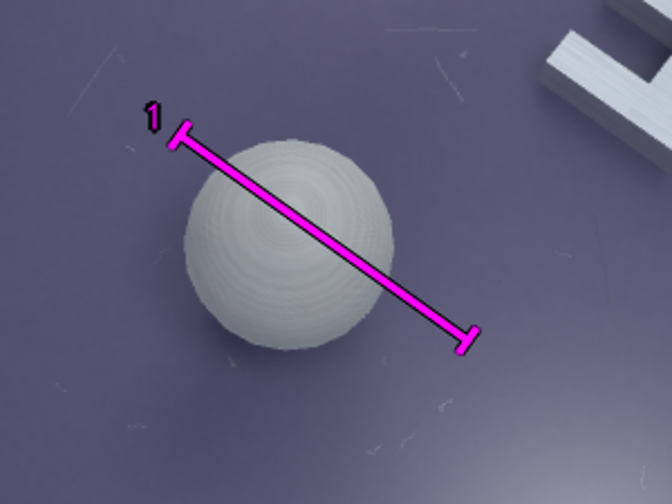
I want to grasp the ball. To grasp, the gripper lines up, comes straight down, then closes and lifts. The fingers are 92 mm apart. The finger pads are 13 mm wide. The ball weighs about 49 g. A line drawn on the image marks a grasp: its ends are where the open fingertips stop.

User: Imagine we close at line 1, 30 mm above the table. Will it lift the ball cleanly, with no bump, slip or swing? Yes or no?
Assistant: Yes
